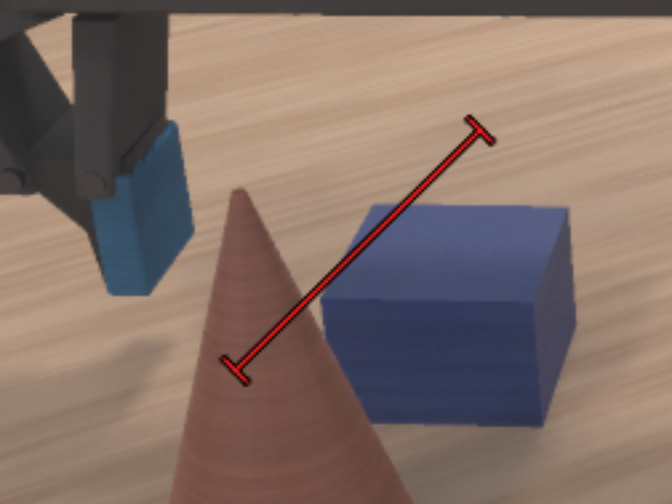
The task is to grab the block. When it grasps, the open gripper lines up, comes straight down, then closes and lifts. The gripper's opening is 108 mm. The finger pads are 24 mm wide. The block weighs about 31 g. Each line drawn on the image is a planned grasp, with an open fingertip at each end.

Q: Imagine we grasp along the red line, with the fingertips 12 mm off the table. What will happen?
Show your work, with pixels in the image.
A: Open fingertips: [235, 370] and [480, 130]
Way in: clear.
The fingers overlap it by 12 mm from their tips.
They only catch its edge, so the first finger pushes it aside.
Answer: A finger catches its edge, and pushes it aside.
